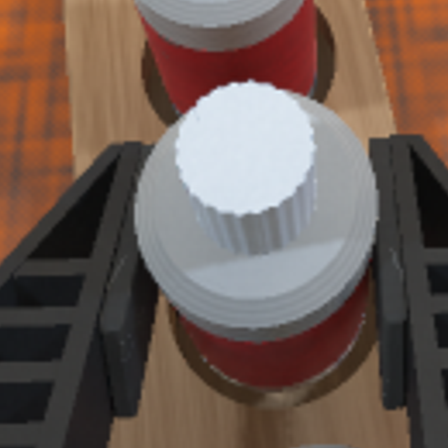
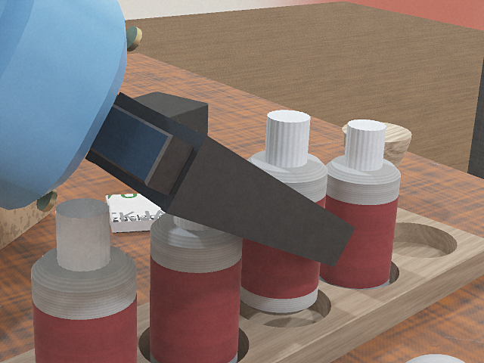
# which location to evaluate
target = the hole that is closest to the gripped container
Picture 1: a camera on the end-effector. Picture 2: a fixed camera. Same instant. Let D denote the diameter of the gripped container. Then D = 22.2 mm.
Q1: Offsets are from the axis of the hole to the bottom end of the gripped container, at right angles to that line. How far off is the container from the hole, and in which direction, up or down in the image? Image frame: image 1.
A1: 2 mm down
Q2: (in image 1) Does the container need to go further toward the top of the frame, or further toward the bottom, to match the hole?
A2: Further toward the top
